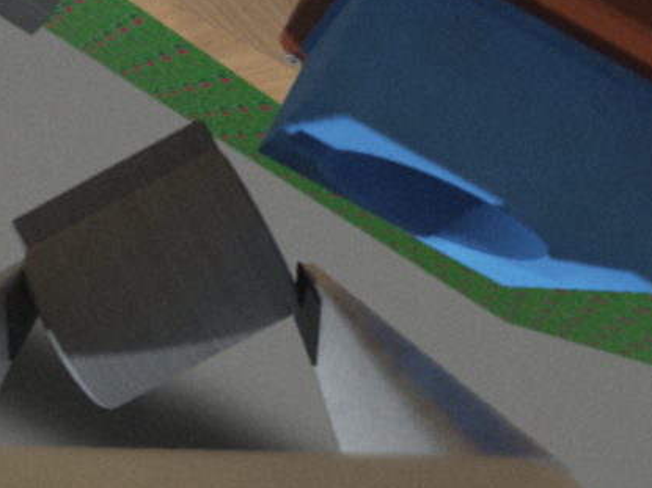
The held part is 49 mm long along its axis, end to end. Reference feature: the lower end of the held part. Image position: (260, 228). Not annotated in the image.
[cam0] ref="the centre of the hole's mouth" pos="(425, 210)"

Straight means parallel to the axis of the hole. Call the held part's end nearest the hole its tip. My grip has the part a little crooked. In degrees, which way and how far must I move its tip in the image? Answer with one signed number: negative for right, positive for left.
34°
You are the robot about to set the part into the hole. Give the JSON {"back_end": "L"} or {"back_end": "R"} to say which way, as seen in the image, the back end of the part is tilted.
{"back_end": "L"}
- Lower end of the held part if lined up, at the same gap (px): (389, 279)
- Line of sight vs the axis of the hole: 76°
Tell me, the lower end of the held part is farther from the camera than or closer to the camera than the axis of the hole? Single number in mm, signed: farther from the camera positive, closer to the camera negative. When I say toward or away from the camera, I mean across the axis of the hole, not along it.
19.8
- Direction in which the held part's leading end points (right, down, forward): [0.88, -0.47, -0.06]
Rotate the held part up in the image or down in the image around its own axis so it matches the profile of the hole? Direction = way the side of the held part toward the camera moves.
Down
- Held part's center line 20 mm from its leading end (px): (181, 269)
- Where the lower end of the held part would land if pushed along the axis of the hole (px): (291, 169)
